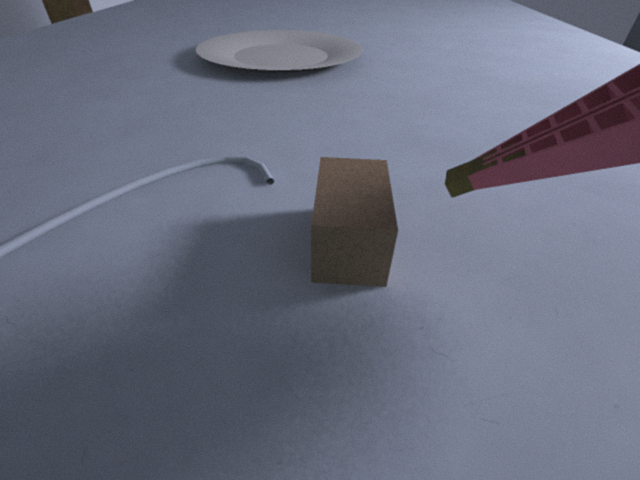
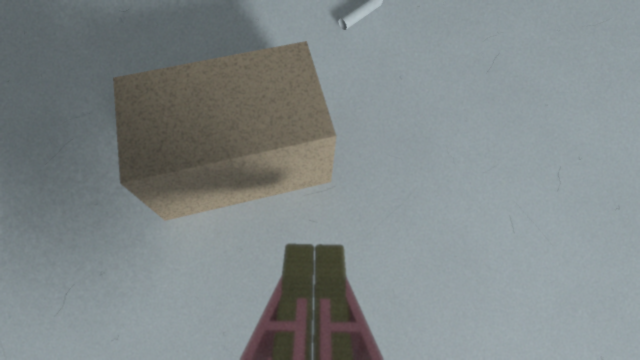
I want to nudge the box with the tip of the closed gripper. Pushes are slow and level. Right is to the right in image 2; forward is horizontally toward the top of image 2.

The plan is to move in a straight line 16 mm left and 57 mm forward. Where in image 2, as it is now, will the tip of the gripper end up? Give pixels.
(270, 92)

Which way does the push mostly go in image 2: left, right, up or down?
up

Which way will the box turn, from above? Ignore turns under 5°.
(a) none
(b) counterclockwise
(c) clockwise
b

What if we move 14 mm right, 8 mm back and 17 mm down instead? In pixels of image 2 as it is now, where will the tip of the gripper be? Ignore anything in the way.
(356, 291)

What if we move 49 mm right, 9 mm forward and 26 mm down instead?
(449, 247)

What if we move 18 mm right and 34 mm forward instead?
(369, 153)

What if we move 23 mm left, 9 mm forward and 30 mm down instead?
(252, 249)
